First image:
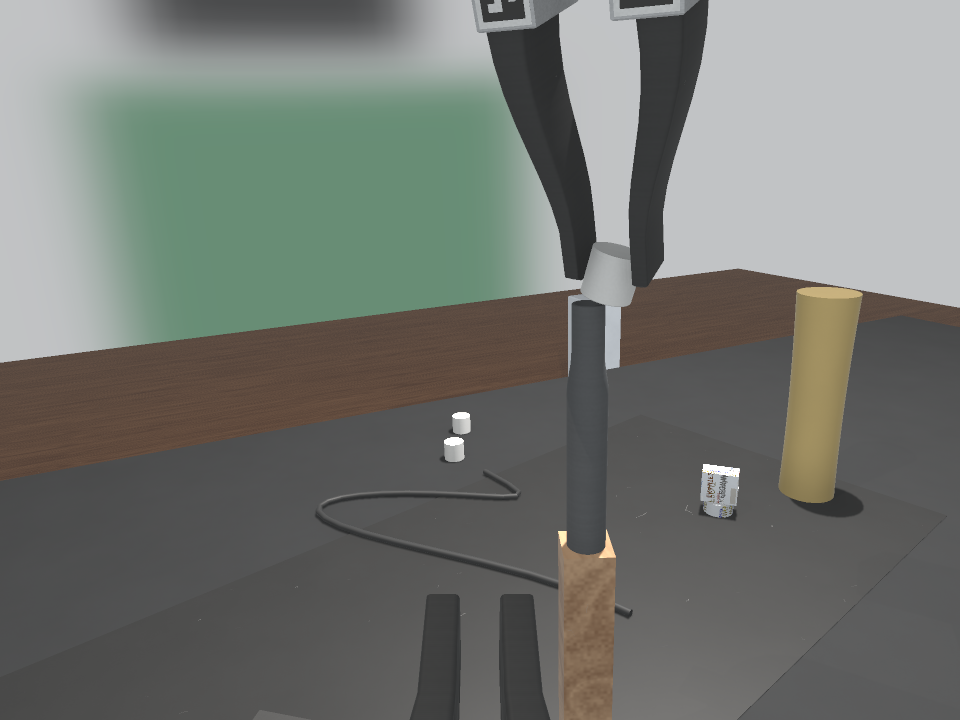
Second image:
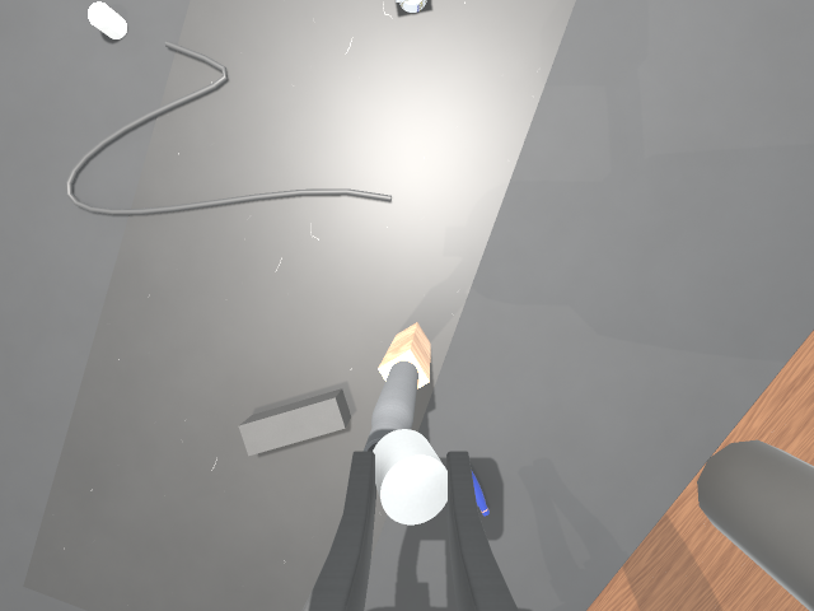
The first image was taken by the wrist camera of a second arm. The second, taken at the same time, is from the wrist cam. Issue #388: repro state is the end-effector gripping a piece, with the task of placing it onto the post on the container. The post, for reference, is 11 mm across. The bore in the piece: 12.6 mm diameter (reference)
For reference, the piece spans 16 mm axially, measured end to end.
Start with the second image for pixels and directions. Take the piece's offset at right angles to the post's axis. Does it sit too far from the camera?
No.

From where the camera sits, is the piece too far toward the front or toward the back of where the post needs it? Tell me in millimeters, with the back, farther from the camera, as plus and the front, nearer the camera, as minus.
-2 mm

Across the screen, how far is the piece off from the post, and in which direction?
5 mm to the right

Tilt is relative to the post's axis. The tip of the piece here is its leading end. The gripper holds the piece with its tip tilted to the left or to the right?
The tip is tilted to the left.
